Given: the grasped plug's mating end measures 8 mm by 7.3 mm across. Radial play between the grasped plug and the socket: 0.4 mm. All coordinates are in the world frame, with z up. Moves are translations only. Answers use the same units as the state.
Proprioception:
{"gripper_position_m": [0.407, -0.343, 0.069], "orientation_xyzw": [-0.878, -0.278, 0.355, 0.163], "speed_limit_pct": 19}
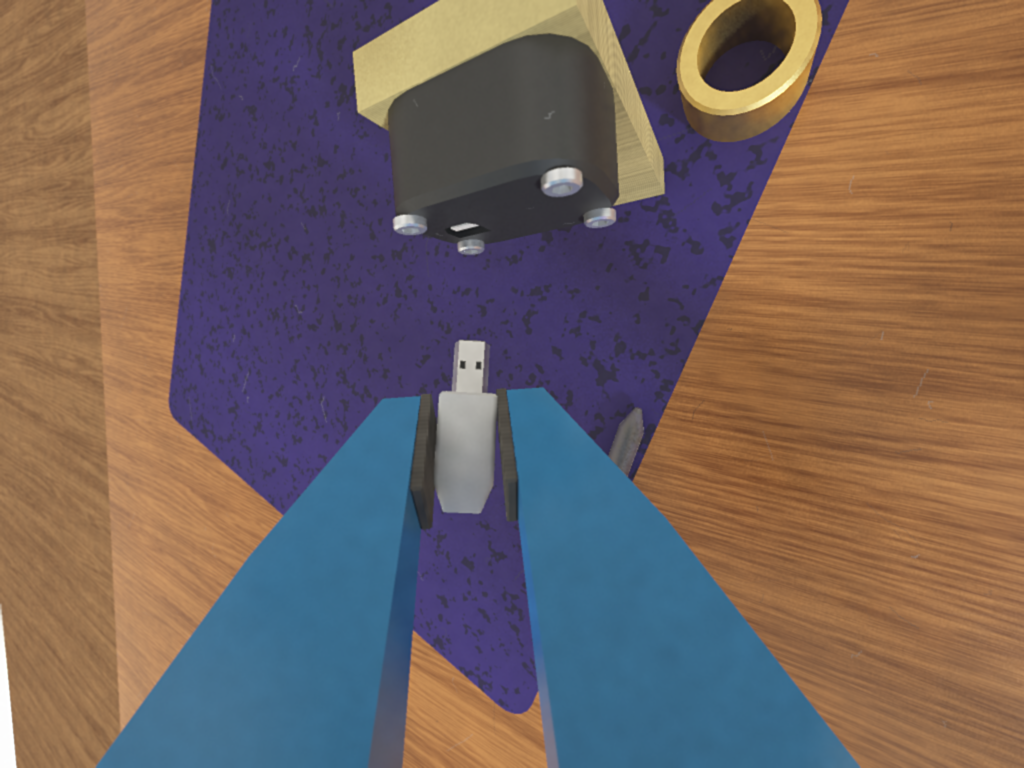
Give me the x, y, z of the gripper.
[0.407, -0.343, 0.069]
